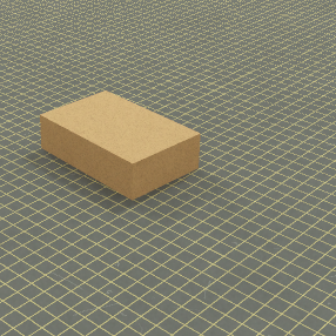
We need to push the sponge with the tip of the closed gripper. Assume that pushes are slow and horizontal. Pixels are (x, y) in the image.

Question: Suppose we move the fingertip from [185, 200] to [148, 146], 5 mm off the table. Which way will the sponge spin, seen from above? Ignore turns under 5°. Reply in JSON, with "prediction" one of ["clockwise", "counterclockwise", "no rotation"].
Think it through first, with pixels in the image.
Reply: In the image, it goes mostly up.
The center of mass is at [117, 141]. Projected to the push's height, it's at [117, 151].
The push's line passes right of the center of mass.
Pushing up, right of the center of mass, turns it counterclockwise.
Answer: {"prediction": "counterclockwise"}
